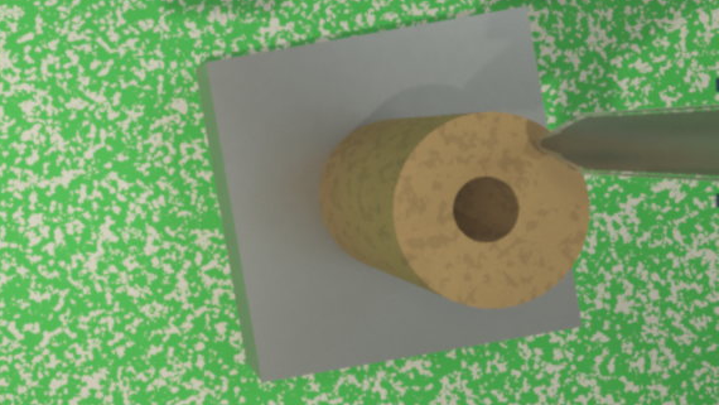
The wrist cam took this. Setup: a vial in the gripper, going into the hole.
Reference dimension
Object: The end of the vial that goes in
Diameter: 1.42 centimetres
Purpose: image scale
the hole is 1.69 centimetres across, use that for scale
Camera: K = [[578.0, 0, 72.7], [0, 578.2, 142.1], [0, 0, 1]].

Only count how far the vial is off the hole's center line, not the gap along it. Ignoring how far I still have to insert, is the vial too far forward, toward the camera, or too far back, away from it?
It's too far back.
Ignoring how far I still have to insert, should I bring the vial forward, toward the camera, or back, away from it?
I should bring it forward.
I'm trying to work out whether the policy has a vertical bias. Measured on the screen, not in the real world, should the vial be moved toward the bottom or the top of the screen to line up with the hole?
Bottom
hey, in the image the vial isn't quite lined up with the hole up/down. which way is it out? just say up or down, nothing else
up
